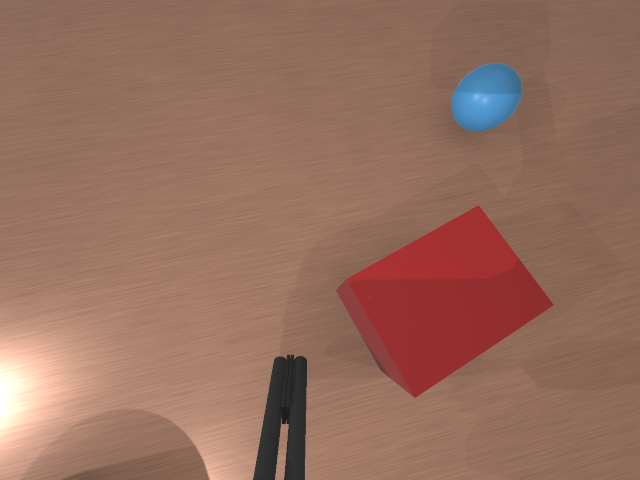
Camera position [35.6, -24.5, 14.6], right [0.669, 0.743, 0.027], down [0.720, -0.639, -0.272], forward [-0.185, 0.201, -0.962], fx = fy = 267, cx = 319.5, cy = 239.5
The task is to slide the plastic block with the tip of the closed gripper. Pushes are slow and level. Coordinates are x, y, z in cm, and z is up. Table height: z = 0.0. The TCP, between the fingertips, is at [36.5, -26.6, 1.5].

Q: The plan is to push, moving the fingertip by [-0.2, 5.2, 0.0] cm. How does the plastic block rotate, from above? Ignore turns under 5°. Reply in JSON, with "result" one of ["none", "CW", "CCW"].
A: {"result": "CW"}

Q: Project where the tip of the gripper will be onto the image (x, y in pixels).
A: [369, 282]

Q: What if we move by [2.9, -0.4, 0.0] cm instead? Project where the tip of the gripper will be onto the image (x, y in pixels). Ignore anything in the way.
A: [328, 423]

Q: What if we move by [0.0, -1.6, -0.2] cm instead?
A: [263, 387]

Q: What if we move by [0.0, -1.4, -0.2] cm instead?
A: [266, 385]

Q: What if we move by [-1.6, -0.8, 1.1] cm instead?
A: [248, 350]
